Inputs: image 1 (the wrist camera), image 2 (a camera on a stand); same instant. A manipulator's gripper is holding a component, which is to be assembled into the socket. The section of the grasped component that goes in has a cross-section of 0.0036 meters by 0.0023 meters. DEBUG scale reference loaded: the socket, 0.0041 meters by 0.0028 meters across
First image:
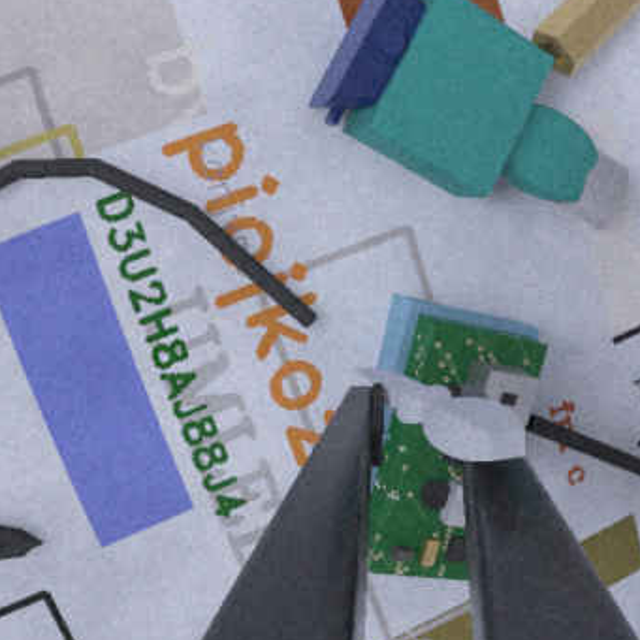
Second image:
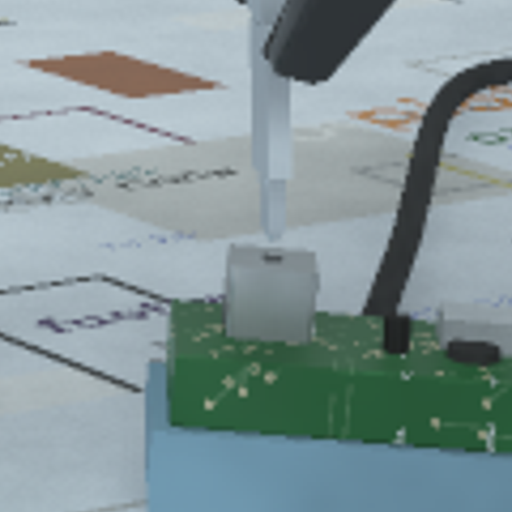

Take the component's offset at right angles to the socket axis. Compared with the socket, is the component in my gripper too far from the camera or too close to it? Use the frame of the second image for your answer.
It's too close to the camera.

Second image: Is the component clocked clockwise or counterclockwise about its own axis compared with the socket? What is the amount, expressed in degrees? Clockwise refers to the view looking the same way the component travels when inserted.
Hard to tell from this view: probably between 11 deg counterclockwise and 43 deg counterclockwise. A closer look or another angle would help.

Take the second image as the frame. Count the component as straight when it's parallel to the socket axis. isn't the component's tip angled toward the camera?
no

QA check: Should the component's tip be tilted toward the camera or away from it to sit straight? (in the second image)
The tip should be tilted 2° toward the camera.

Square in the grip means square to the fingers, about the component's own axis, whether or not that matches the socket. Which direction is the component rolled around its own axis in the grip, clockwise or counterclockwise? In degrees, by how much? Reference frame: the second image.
Unclear from this view: somewhere between 17 deg clockwise and 15 deg counterclockwise. A closer look or another angle would help.
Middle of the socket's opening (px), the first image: (508, 399)
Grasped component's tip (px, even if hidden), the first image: (359, 372)
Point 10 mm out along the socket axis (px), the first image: (529, 413)
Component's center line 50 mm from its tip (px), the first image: (465, 424)
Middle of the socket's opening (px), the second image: (273, 258)
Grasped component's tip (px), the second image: (273, 240)
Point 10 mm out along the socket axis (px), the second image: (280, 184)
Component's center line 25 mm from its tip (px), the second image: (269, 39)
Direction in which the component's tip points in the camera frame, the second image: [0.00, 0.95, 0.32]
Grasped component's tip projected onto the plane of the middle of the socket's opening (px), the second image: (264, 333)
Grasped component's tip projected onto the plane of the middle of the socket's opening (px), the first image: (341, 356)

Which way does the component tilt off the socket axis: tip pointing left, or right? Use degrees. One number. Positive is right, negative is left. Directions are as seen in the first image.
0
